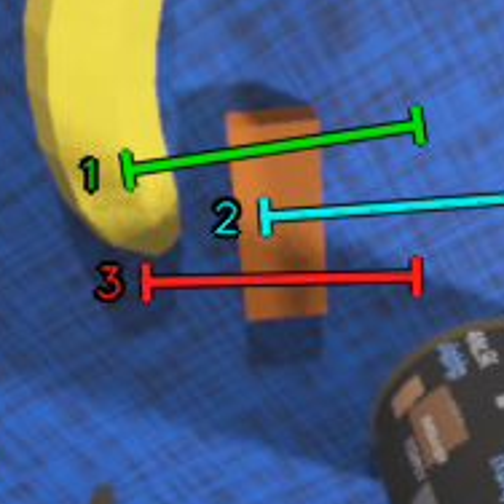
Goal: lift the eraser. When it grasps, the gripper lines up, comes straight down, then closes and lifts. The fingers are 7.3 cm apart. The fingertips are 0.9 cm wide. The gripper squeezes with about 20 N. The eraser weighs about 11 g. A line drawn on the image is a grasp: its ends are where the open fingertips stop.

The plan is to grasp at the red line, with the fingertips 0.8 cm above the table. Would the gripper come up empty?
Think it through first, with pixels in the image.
Open fingertips: (146, 282) and (416, 276)
Way in: clear.
The fingers overlap it by 0.4 cm from their tips.
Width at the pads: 2.1 cm
Once gripped, the pads press on it head-on.
Weight: about 11 g
Center of mass: (278, 217), 1.8 cm horizontally from the middle of where it's gripped
The pads can hold that.
Answer: No
